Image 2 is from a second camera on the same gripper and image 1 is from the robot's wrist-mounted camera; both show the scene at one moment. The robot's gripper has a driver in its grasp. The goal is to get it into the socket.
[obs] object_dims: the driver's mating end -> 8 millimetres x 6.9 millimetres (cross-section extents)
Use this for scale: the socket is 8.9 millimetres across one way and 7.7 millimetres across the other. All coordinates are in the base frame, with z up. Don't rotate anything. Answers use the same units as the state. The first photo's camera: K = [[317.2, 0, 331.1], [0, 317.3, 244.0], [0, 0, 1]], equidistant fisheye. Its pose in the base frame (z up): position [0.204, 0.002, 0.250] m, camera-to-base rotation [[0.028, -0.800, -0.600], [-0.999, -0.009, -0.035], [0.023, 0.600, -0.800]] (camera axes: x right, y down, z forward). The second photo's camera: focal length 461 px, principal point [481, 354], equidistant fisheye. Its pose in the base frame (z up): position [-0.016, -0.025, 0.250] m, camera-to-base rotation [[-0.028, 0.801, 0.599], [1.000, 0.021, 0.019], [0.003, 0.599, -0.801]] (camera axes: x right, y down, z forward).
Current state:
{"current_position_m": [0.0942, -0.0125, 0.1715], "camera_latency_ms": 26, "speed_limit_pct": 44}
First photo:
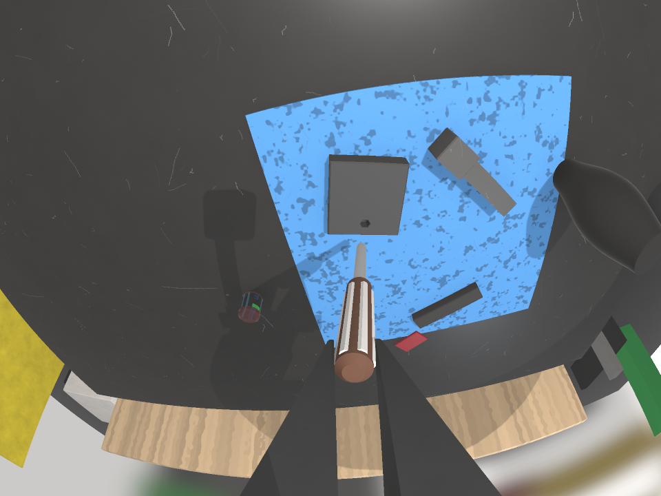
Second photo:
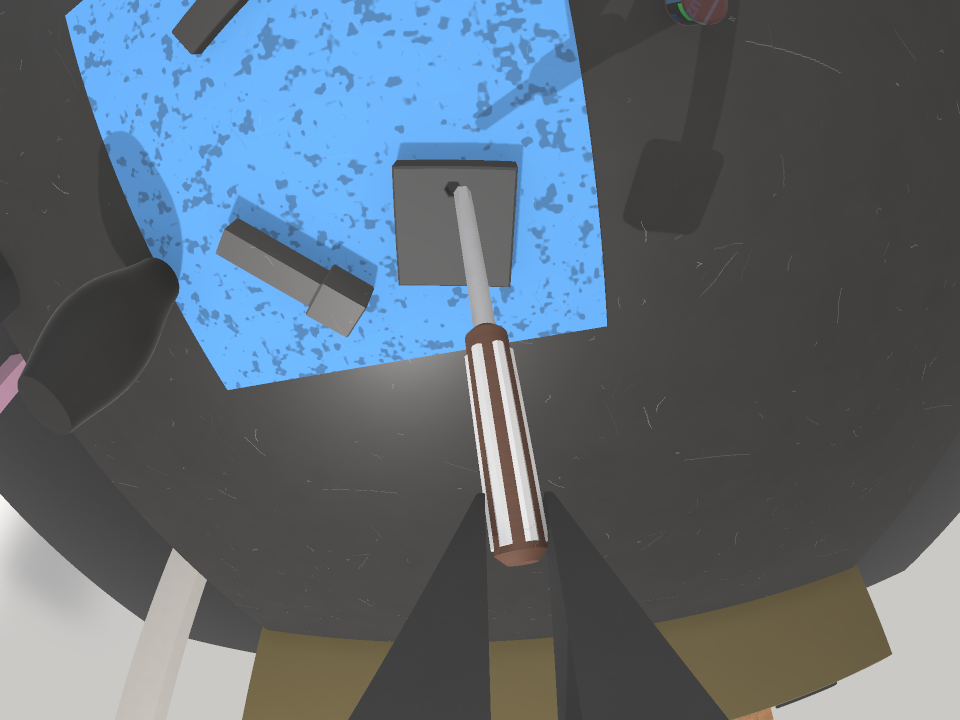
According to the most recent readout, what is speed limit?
44%
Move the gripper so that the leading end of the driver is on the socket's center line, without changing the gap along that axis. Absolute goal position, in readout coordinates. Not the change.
[0.1004, -0.0179, 0.1715]
